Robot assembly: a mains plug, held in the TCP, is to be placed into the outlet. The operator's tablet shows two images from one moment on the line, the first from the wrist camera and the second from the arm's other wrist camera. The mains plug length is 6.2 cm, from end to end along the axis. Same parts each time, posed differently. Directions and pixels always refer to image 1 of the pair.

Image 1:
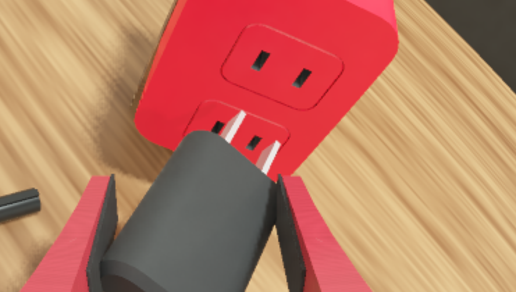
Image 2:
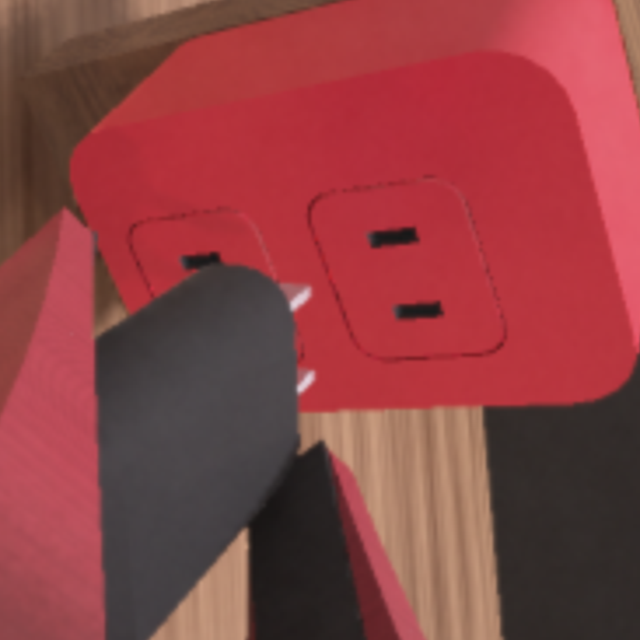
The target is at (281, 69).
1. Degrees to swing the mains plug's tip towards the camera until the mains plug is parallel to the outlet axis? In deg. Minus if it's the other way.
7
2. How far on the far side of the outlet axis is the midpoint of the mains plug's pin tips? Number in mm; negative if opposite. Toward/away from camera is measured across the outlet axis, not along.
13
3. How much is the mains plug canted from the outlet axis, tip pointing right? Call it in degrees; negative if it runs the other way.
13
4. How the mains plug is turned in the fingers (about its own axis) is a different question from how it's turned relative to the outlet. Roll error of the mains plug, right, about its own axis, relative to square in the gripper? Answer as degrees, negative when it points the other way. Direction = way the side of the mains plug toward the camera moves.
35

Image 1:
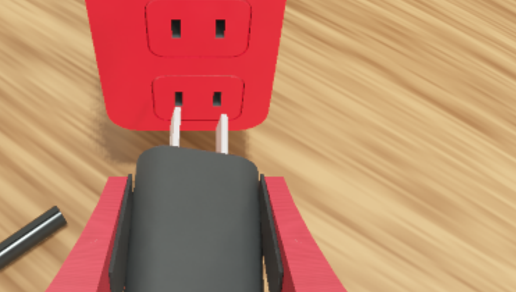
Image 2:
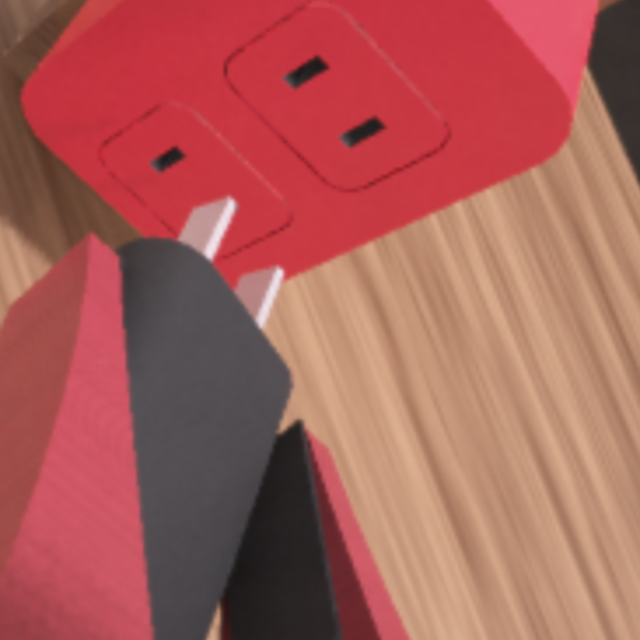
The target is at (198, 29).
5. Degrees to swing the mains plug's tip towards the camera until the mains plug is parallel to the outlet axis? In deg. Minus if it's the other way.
4
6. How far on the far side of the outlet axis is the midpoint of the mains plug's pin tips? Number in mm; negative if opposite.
9
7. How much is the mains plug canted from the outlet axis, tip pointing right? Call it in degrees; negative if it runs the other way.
1
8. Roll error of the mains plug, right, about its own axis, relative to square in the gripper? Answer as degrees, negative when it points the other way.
12

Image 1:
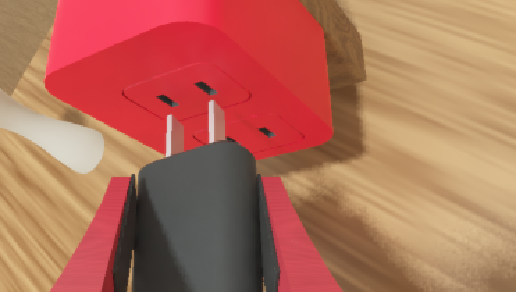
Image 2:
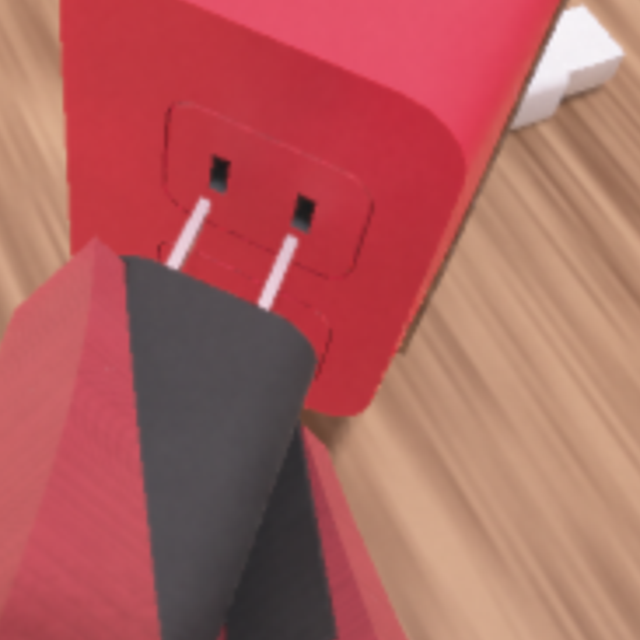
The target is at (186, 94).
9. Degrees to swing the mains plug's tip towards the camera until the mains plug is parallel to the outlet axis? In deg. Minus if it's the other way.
11
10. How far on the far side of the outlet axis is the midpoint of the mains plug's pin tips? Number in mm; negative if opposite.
4
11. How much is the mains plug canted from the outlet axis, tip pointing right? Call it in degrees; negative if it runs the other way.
-1
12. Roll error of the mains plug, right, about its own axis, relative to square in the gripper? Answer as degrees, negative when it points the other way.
-30

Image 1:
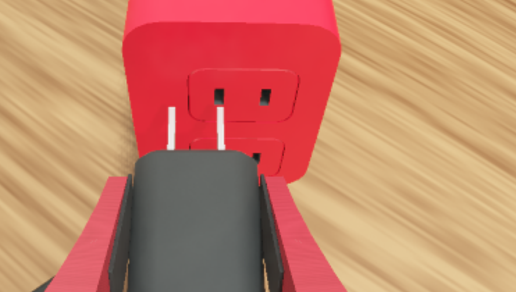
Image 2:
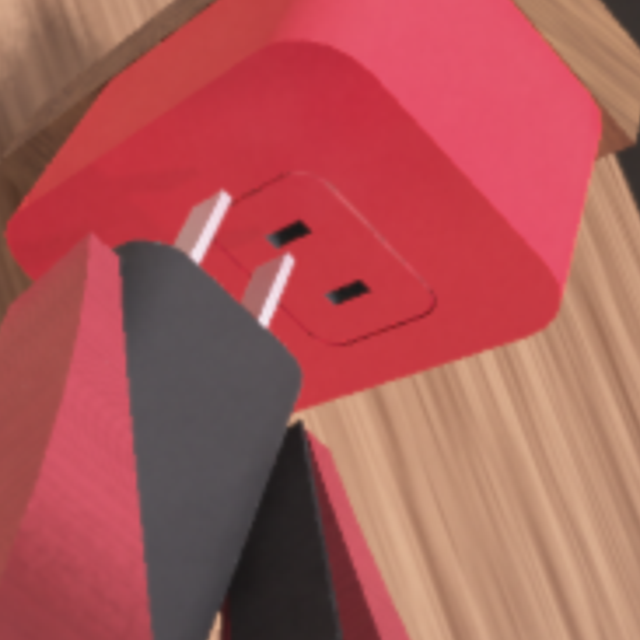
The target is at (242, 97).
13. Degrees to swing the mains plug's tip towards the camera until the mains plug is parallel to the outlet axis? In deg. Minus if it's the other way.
1
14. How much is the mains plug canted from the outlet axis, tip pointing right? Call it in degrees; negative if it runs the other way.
-1
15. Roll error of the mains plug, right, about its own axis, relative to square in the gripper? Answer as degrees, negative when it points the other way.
0

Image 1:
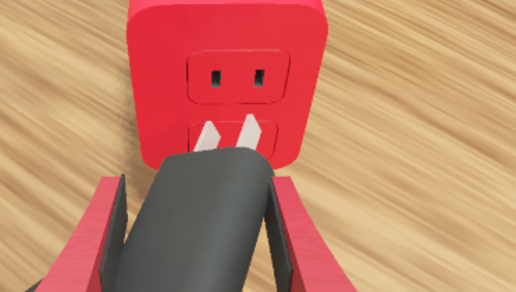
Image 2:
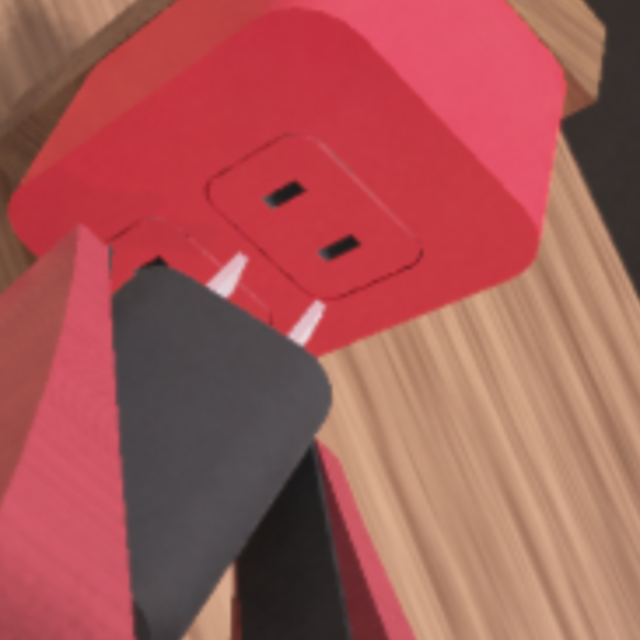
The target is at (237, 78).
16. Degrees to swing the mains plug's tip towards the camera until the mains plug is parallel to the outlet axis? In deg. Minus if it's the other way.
9
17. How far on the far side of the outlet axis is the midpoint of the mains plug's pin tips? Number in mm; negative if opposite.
-1
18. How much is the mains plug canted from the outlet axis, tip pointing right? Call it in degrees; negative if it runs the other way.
18
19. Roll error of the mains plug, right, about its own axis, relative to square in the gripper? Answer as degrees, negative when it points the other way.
-27

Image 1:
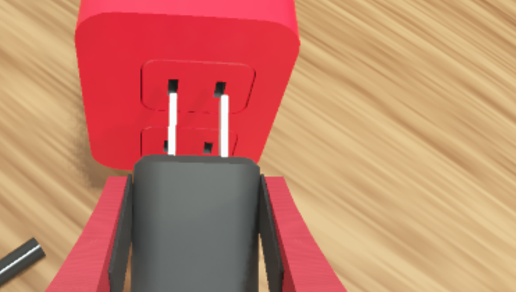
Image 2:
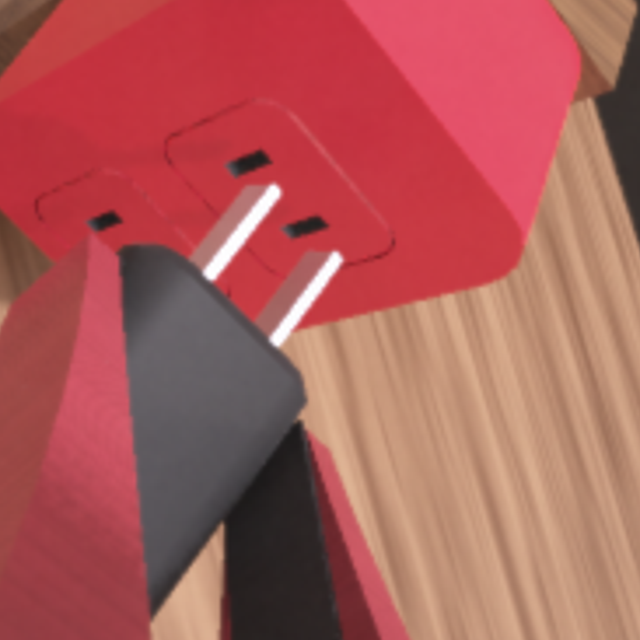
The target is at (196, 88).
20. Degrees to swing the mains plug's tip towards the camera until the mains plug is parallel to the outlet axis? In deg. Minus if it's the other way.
-20
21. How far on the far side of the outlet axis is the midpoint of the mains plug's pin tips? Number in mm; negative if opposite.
-7
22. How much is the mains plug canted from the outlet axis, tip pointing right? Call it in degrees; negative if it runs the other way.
1
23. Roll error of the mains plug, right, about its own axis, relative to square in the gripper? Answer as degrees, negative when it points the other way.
4
